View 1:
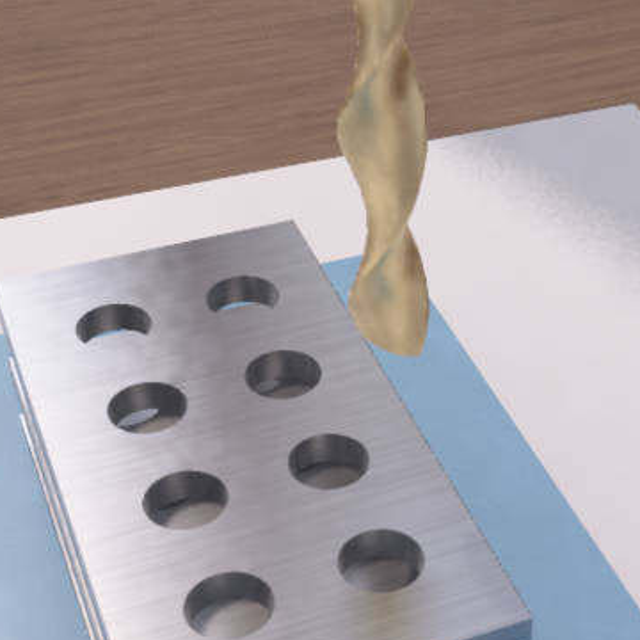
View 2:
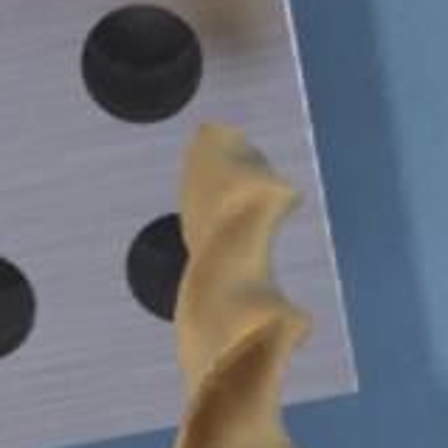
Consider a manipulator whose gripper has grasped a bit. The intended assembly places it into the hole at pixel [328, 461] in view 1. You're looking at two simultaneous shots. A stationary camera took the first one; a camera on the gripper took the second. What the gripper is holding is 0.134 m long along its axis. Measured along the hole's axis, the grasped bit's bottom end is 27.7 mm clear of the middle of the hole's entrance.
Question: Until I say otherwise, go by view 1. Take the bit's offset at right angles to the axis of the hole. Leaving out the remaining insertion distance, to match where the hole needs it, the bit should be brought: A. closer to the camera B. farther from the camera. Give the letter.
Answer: B
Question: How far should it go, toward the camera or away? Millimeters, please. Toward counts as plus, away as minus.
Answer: -2.2 mm
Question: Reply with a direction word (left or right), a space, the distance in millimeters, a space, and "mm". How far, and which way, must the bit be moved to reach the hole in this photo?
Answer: left 10.2 mm
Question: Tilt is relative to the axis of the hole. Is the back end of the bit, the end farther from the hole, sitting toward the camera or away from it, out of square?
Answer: Toward the camera
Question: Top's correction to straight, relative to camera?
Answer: 4.0° away from the camera.
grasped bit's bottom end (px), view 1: [389, 337]
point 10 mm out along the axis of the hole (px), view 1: [326, 416]
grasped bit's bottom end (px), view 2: [240, 168]
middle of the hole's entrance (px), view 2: [142, 64]
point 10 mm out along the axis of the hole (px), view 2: [142, 88]
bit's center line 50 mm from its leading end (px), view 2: [246, 379]
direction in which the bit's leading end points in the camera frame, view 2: [-0.01, -0.48, 0.88]
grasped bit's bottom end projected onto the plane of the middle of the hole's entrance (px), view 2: [230, 96]
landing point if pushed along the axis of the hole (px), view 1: [390, 468]
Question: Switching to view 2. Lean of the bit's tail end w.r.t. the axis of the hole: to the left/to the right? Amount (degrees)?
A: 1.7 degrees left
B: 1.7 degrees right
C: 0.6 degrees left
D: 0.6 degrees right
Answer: A
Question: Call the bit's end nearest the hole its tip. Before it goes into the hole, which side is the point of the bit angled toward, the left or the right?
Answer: It's angled toward the right.
